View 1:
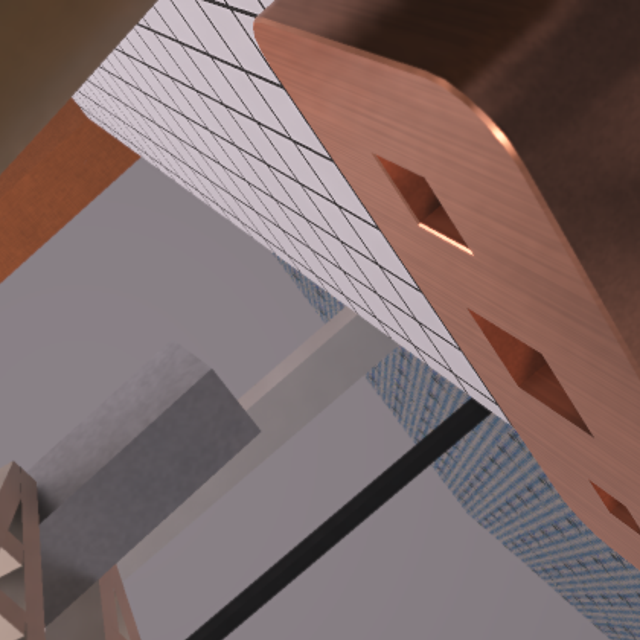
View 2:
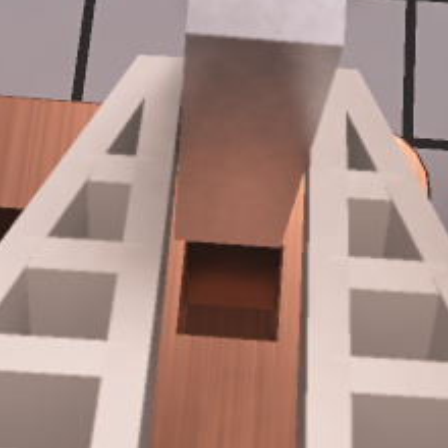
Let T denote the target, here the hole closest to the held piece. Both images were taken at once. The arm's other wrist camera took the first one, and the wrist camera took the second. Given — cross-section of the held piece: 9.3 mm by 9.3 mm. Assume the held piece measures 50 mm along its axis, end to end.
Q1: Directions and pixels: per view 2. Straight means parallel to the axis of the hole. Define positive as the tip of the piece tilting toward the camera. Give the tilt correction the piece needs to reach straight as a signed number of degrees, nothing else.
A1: 5
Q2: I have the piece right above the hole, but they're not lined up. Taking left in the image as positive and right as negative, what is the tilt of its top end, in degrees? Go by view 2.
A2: -2°
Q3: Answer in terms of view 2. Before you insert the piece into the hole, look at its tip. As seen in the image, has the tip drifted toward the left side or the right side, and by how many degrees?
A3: The left side, 2 degrees
